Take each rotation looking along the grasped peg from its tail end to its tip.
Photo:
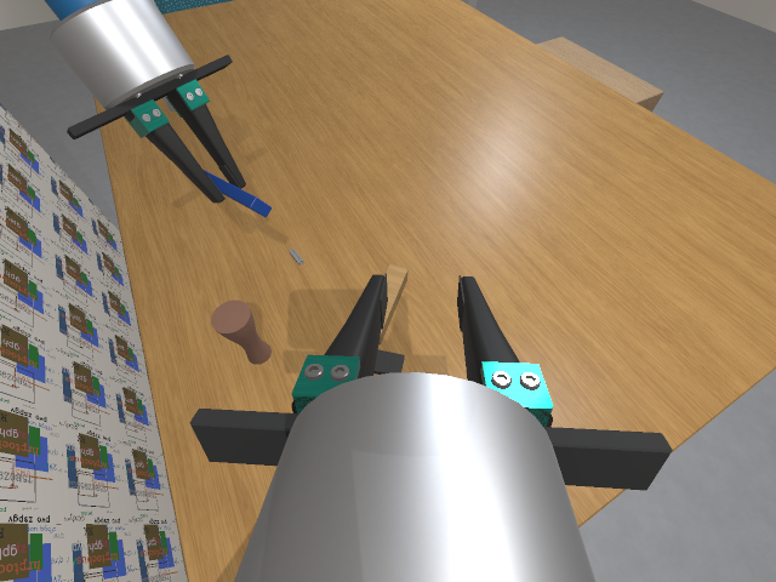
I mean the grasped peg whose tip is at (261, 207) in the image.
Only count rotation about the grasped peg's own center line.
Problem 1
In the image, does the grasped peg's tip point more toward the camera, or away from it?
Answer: Toward
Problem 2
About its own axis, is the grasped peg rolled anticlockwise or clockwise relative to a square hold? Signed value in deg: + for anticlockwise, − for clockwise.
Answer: -27
